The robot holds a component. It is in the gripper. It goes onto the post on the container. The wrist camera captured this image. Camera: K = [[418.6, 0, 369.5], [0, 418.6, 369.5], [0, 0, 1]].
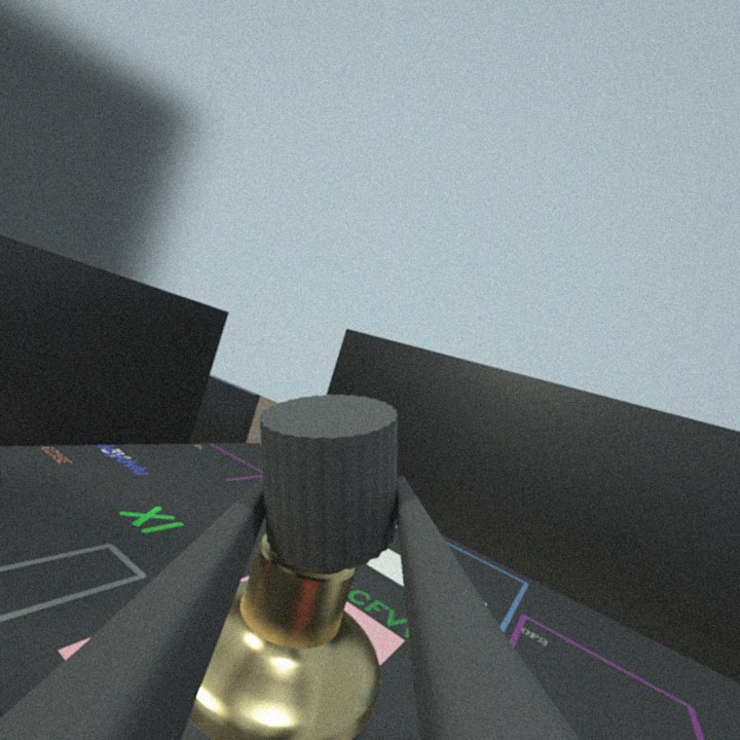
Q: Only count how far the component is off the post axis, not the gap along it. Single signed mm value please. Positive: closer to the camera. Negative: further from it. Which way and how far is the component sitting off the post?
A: 1.4

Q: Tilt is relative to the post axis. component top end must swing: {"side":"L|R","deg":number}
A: {"side":"R","deg":17}

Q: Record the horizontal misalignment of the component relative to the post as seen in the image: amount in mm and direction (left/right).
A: 3.9 mm right

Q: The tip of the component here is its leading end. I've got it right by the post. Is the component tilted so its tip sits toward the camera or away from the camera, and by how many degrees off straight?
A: Tip away from the camera, 13°
